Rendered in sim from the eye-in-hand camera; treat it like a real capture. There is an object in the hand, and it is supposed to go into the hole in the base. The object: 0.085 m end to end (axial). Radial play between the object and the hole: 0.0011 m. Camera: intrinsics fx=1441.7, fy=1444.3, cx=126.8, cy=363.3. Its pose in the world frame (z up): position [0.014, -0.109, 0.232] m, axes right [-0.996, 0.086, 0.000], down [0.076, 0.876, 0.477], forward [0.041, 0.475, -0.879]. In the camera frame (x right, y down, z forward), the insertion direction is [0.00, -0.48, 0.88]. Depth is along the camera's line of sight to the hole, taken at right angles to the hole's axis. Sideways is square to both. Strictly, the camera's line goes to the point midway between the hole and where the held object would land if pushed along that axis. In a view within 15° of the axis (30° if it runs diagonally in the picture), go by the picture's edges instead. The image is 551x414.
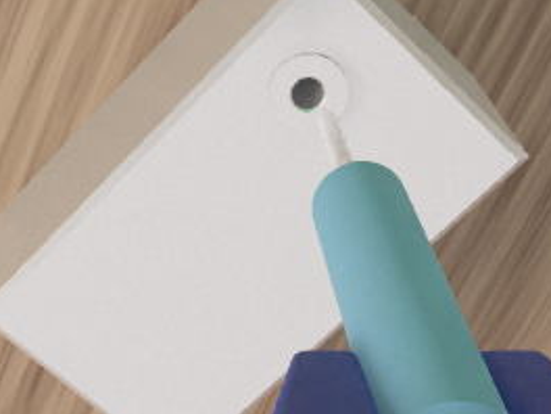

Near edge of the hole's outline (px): (302, 79)
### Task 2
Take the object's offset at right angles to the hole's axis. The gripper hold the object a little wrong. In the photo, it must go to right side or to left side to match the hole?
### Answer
Left side
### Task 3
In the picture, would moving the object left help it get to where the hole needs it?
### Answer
Yes
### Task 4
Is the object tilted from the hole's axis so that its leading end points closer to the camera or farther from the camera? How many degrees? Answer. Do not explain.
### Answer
0 degrees
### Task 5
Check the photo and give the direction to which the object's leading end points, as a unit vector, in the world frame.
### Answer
[0.00, 0.00, -1.00]
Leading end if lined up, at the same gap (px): (321, 134)
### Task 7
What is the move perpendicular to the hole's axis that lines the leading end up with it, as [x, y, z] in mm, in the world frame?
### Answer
[0.3, 3.1, 0.0]
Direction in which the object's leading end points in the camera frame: [0.00, -0.48, 0.88]
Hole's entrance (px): (307, 94)
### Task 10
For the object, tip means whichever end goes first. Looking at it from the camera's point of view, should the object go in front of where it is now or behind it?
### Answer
behind
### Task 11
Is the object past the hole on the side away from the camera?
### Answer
No
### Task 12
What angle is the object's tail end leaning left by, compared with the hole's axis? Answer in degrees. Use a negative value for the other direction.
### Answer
0
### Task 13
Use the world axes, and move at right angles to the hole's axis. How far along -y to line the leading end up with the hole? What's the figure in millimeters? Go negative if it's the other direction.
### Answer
-3.1
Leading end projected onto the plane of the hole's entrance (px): (309, 72)
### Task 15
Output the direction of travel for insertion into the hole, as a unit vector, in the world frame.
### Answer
[0.00, 0.00, -1.00]
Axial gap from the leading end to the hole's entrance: 16.2 mm
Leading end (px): (323, 110)
